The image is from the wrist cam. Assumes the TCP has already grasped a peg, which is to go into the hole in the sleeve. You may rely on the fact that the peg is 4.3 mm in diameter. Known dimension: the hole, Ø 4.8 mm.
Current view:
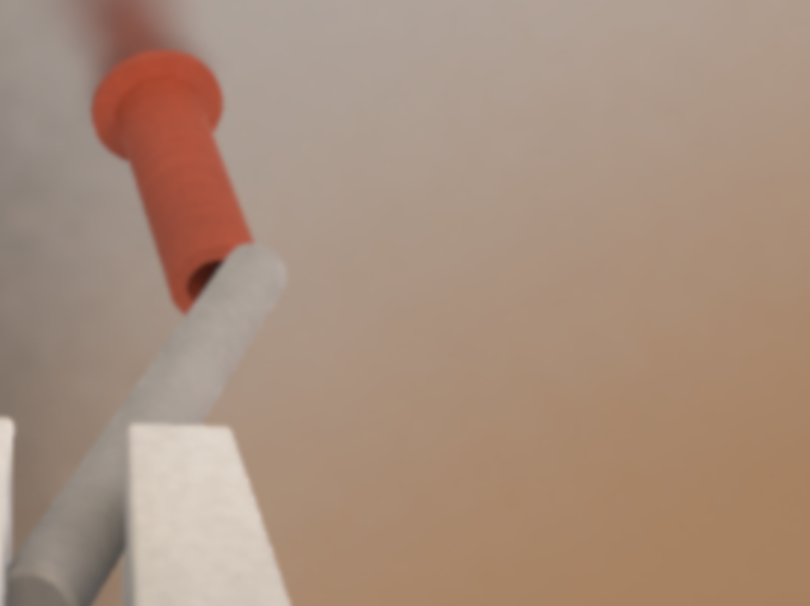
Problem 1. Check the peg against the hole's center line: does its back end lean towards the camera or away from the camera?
Towards
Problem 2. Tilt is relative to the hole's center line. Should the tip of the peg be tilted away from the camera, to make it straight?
No
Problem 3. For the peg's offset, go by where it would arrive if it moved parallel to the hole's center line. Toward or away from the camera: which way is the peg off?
Toward the camera
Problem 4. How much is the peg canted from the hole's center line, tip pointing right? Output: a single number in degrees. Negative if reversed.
+20
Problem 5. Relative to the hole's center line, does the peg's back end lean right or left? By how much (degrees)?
Left, 20°
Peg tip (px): (256, 271)
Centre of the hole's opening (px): (217, 283)
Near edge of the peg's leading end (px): (251, 241)
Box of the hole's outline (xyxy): [187, 259, 248, 307]
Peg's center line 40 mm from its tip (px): (73, 550)
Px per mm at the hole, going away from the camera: 9.8
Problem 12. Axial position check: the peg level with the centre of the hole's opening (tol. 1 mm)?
No
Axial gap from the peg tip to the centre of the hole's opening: 10.1 mm
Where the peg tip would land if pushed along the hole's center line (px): (222, 181)
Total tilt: 34°
